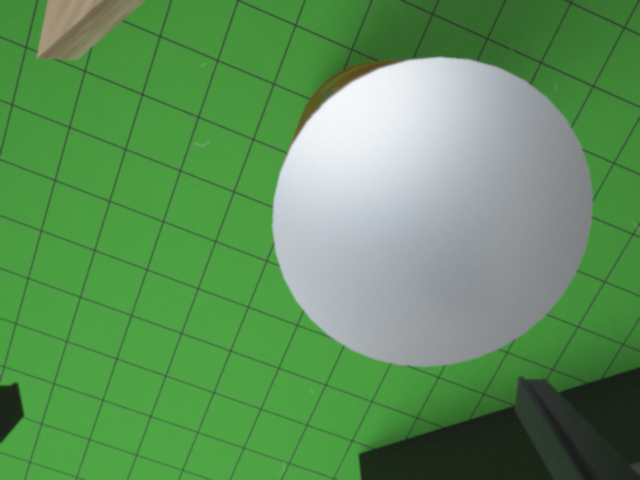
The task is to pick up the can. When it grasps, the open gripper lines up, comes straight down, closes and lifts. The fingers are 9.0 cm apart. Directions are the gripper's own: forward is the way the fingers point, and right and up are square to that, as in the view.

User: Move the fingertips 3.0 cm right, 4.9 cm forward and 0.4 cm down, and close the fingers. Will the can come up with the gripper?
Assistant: No.
